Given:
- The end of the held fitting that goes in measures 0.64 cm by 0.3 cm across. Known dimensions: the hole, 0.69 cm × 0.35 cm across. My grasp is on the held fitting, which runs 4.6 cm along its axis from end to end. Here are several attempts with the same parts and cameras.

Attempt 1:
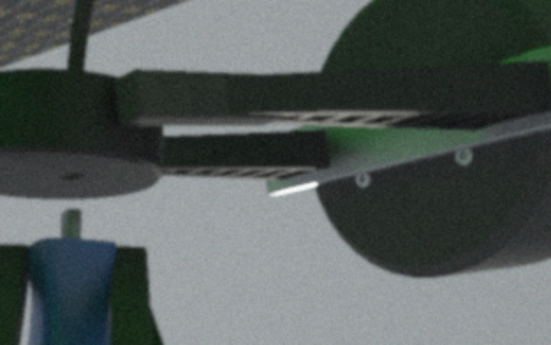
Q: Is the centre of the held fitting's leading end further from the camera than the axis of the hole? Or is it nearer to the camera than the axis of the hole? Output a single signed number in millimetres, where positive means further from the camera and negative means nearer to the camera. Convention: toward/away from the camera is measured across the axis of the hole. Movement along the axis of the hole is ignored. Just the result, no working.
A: +1.5

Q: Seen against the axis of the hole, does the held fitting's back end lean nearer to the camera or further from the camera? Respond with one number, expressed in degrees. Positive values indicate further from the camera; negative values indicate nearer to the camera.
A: 0

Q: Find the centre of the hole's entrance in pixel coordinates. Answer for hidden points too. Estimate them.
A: (72, 177)

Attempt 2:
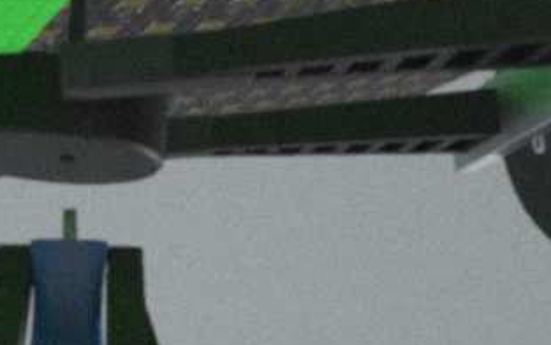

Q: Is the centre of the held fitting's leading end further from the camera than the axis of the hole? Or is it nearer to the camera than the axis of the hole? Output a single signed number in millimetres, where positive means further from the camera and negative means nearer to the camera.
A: -1.4

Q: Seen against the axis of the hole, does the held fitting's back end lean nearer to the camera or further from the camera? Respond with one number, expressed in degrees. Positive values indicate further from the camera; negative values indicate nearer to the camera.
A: 0

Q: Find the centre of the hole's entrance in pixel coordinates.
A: (67, 157)

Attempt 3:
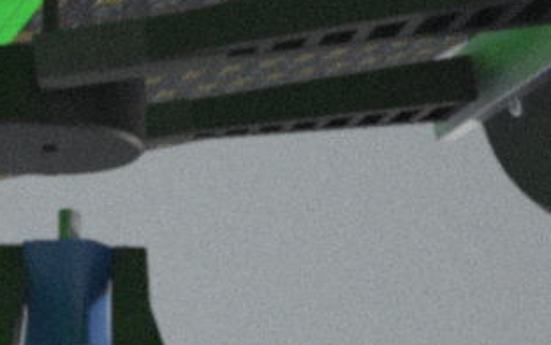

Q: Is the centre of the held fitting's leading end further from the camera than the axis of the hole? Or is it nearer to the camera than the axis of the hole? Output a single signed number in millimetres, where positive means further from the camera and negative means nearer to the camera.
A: -2.4

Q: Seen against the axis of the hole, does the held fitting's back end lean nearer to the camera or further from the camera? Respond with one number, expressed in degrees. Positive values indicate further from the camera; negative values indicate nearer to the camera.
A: 0

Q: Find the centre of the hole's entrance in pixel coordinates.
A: (48, 148)

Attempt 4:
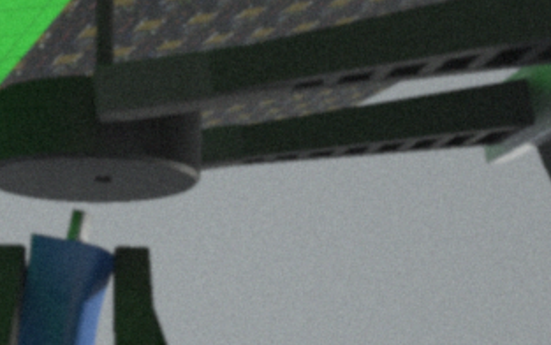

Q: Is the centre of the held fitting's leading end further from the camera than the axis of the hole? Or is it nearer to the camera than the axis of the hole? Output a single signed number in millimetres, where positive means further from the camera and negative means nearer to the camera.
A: +0.1

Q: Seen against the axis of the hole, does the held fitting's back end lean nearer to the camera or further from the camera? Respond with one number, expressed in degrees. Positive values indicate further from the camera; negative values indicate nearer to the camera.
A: +1

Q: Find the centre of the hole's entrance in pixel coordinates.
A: (102, 179)

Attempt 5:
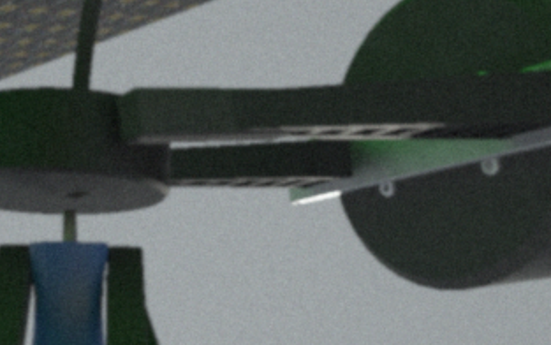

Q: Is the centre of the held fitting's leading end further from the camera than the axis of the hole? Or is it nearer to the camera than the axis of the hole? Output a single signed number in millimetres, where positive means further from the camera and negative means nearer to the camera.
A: +3.4

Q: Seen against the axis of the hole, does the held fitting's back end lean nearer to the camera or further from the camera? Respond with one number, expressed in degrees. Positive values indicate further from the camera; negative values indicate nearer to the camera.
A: +2

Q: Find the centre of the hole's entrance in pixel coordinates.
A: (77, 194)

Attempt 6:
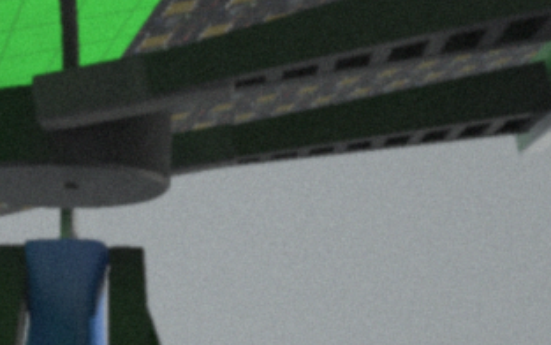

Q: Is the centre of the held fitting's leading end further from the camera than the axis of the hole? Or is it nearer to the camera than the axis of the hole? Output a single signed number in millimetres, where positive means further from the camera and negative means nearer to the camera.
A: 0.0

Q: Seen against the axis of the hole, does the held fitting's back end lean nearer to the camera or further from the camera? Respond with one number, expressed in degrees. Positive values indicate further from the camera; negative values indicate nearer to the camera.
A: 0

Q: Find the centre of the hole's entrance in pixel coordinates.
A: (69, 185)

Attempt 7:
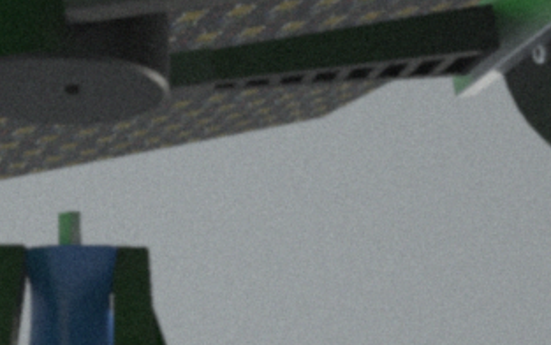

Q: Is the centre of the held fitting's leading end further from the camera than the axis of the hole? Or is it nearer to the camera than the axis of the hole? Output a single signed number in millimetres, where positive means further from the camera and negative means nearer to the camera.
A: -1.2

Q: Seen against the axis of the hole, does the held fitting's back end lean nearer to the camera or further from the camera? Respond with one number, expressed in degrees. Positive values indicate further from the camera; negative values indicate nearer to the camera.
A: +5

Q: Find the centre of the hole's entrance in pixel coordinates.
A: (72, 89)

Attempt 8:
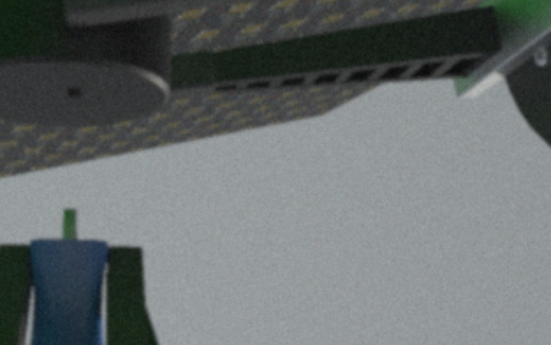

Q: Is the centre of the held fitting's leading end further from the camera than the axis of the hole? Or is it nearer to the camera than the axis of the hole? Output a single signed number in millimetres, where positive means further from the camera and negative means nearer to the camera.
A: 0.0

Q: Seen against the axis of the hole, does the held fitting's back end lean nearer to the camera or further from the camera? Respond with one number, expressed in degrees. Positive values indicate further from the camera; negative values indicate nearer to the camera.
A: 0

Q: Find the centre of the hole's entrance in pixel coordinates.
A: (73, 92)
